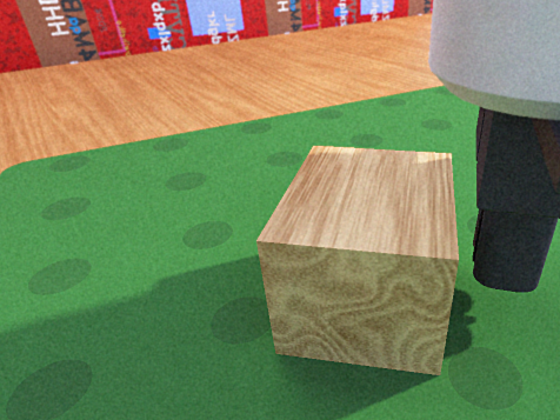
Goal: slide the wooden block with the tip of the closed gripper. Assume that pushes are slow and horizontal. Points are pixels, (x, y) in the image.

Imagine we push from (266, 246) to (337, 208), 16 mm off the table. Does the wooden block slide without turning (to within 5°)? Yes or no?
No
